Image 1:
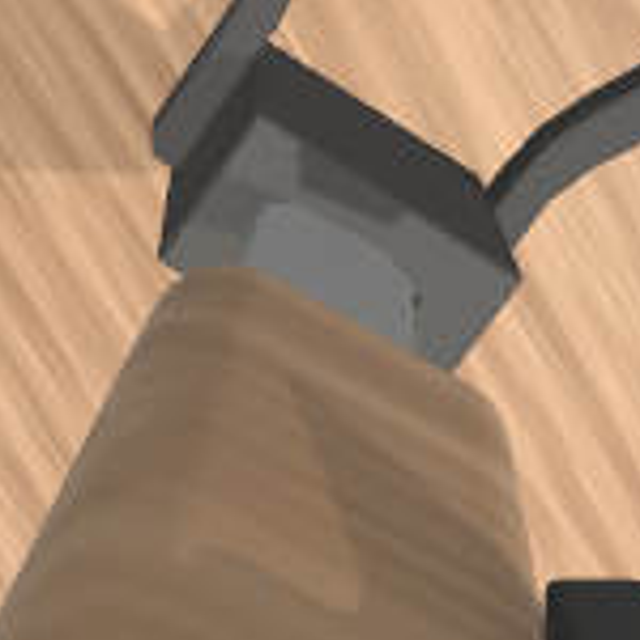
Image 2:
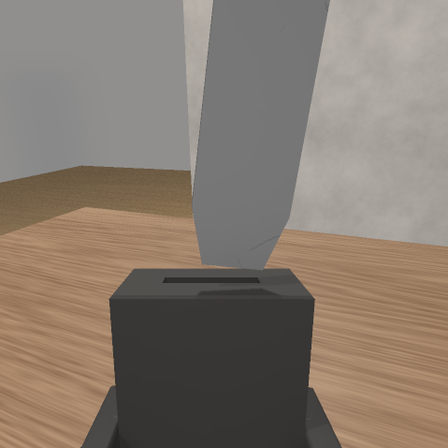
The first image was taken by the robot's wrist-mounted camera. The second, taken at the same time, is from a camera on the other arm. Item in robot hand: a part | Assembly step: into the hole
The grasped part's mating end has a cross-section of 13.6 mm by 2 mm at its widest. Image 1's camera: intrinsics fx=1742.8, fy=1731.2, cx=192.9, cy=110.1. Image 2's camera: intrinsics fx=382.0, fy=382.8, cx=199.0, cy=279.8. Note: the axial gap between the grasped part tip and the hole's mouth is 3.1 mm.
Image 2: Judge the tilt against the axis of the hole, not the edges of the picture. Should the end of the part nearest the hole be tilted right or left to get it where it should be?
right

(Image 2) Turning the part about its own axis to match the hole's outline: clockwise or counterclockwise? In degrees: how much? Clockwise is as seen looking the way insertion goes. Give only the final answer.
clockwise, 5 degrees

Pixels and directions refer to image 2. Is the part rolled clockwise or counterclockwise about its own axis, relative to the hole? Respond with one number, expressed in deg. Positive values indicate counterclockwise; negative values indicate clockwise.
5

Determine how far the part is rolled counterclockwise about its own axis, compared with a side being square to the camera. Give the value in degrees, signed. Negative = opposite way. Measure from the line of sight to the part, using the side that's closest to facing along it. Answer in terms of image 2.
10

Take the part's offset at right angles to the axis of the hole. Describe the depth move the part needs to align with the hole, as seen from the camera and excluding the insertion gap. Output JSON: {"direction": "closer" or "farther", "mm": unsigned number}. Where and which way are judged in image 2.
{"direction": "farther", "mm": 4}

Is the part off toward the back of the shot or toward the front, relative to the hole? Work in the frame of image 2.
Toward the front

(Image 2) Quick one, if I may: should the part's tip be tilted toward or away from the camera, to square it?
Toward

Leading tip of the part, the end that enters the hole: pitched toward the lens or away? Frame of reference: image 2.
Away
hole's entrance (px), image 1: (340, 270)
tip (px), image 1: (336, 231)
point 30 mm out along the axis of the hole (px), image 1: (360, 415)
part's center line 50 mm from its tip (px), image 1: (311, 424)
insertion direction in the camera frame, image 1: [0.03, -0.26, 0.97]
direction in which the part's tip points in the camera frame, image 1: [0.11, -0.16, 0.98]
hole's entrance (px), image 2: (211, 280)
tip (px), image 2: (232, 266)
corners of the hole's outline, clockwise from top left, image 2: (164, 277), (257, 277), (260, 283), (162, 283)
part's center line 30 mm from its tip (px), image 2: (266, 29)
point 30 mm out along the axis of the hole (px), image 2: (211, 67)
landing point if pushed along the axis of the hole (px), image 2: (231, 286)
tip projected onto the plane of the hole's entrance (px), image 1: (334, 220)

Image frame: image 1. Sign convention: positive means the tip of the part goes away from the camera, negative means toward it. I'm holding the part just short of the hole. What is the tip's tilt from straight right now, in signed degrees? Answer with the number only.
7
